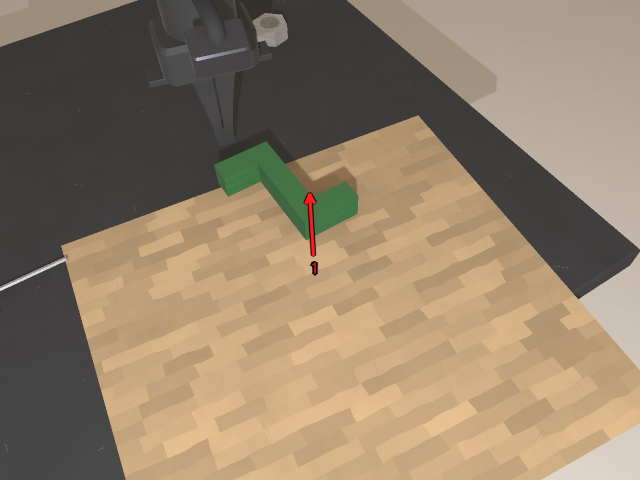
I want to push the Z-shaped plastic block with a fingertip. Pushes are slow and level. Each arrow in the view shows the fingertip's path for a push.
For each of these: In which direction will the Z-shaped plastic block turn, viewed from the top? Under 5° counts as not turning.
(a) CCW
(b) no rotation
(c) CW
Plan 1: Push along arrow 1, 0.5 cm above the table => a
